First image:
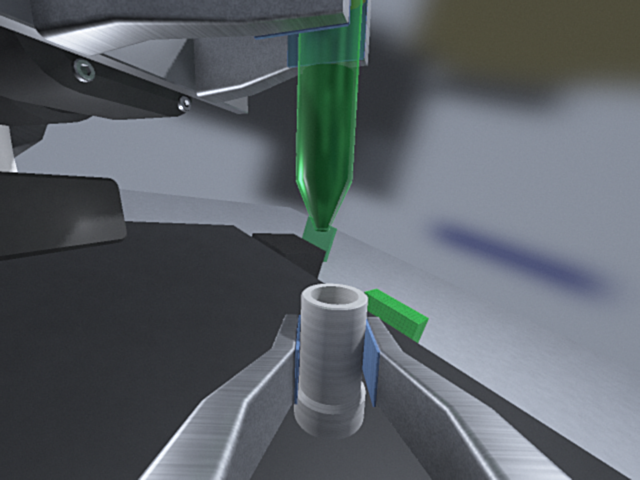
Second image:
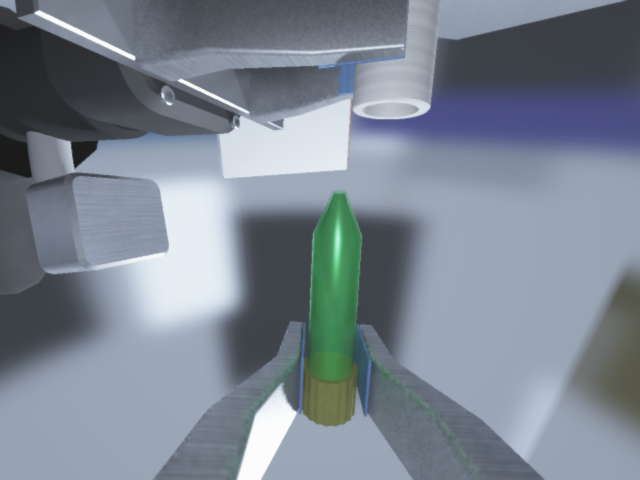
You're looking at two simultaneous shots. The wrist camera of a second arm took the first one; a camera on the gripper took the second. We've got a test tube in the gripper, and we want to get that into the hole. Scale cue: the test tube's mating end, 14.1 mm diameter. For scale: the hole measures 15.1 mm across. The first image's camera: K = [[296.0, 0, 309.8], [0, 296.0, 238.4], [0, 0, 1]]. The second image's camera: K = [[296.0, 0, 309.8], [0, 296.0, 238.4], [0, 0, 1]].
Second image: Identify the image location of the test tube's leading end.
(339,190)
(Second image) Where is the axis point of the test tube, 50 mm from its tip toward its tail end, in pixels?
(330,353)
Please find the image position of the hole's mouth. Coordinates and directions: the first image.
(334,294)
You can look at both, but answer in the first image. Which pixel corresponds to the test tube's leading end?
(321,230)
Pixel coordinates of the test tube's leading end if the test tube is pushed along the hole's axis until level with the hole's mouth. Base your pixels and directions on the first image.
(318,310)
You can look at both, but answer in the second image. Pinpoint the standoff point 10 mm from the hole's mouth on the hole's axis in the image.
(386,148)
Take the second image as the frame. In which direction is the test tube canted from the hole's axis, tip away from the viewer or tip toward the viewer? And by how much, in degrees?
0 deg
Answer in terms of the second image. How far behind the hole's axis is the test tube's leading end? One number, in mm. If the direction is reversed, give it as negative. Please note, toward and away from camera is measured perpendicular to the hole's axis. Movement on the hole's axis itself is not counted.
-3
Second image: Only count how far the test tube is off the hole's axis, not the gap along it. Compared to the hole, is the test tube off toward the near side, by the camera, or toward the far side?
Toward the near side, 3 mm.
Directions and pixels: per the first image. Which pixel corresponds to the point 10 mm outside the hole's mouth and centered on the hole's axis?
(336,263)
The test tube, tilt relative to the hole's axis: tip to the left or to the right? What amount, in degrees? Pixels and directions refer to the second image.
0 deg
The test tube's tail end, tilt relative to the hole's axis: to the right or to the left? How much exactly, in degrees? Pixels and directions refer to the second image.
0 deg
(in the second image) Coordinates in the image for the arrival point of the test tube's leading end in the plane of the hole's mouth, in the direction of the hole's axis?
(344,107)
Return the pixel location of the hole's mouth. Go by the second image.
(389,110)
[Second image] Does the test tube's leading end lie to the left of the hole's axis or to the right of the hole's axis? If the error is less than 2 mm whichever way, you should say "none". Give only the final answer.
Left
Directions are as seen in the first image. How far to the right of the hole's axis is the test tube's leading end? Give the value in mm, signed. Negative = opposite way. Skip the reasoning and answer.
-4
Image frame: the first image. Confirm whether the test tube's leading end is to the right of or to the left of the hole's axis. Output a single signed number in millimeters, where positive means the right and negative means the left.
-4
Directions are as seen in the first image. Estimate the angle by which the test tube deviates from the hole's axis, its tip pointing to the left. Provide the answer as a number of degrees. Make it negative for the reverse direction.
0
